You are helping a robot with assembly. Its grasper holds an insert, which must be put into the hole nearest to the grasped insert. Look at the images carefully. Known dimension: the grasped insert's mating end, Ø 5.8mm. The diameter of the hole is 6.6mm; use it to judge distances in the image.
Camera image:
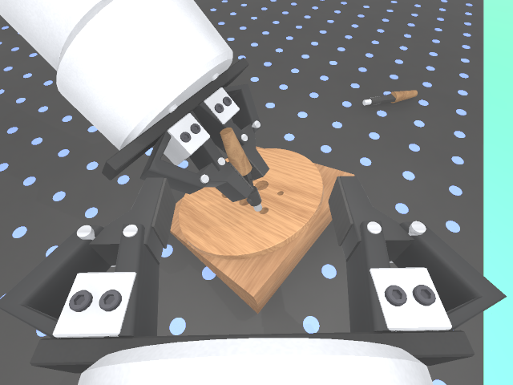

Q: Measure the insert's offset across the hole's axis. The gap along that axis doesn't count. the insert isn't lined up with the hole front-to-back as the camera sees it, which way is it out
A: back, away from the camera
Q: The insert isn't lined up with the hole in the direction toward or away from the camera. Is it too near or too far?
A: Too far
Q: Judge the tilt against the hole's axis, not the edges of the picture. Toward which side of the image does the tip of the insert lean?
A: Right
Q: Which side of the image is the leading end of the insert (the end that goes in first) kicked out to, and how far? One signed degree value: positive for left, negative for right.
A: -2°
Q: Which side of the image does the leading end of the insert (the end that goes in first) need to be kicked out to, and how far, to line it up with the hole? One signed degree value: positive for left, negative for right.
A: 2°
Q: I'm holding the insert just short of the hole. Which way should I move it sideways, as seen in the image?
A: Right.
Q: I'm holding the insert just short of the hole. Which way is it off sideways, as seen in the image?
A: Left.
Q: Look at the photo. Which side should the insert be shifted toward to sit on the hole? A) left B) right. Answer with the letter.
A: B
